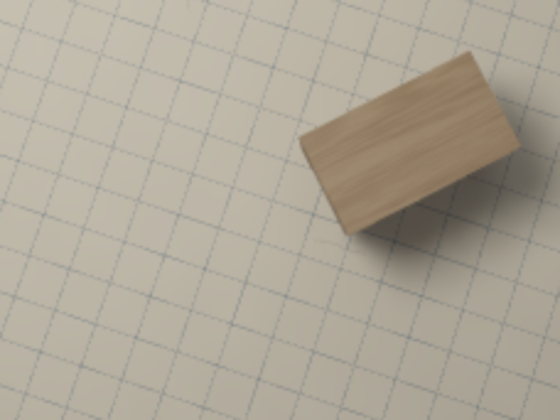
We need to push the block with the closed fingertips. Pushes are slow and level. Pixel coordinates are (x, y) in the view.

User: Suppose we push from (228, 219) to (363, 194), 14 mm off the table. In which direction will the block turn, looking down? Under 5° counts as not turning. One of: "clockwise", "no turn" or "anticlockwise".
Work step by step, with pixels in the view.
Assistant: In the view, it goes mostly right.
The center of mass is at (403, 147). Projected to the push's height, it's at (400, 150).
The push's line passes below the center of mass.
Pushing right, below the center of mass, turns it counterclockwise.
Answer: anticlockwise
